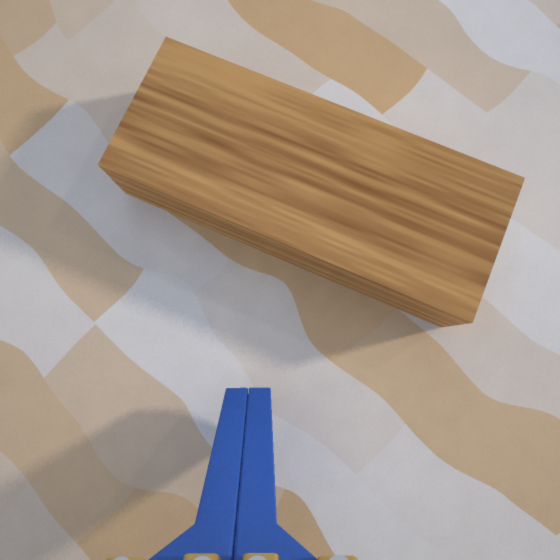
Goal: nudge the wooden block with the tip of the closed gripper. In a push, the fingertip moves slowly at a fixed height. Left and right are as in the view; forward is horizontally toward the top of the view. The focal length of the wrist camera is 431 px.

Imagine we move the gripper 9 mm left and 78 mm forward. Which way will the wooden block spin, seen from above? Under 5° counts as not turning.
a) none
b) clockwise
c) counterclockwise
b

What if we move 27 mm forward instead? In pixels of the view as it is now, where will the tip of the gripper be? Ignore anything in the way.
(250, 318)

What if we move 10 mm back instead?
(249, 443)

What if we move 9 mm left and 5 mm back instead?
(219, 425)

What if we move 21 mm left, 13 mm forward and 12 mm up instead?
(171, 368)

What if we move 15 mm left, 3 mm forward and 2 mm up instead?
(198, 400)
